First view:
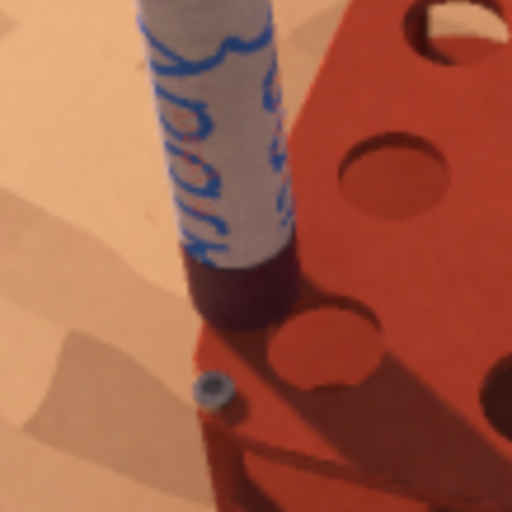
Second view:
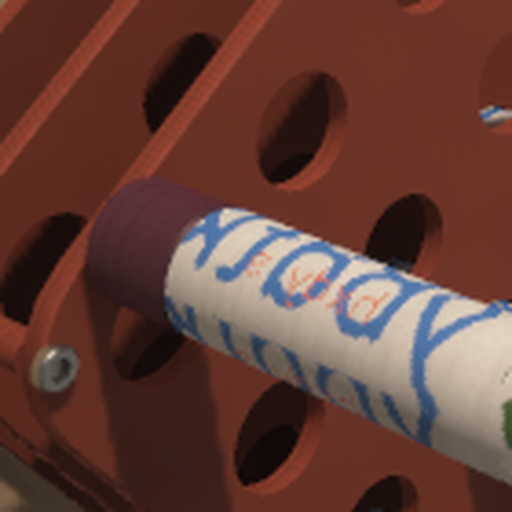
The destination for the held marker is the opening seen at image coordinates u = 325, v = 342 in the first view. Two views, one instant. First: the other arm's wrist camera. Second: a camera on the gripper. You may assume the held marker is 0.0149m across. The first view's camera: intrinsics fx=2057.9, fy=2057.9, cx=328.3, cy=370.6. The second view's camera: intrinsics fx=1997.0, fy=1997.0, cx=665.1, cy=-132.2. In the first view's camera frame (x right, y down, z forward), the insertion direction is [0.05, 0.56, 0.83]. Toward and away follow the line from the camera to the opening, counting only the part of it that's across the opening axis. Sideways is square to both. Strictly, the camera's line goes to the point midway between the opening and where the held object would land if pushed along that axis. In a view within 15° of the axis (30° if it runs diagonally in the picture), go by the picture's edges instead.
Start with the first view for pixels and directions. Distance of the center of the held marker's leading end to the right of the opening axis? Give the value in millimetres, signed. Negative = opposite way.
-9
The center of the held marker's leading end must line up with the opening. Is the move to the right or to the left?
Right
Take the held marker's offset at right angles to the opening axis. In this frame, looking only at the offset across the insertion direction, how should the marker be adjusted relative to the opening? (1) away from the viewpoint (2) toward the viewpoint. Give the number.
2
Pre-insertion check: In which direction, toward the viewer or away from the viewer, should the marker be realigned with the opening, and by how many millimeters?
Toward the viewer, 10 mm
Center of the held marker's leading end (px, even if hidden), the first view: (245, 289)
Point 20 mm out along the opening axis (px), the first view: (316, 247)
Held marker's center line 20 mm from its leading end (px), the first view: (231, 193)
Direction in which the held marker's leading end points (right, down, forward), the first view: [0.05, 0.56, 0.83]
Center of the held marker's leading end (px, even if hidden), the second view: (133, 237)
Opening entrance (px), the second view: (164, 325)
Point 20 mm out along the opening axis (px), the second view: (280, 379)
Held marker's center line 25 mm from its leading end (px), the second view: (282, 300)
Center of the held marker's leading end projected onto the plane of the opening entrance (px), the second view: (132, 236)
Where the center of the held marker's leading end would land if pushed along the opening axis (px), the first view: (245, 290)
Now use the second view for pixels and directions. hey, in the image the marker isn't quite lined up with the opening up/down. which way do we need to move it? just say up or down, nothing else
down
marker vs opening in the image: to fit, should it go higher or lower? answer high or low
low
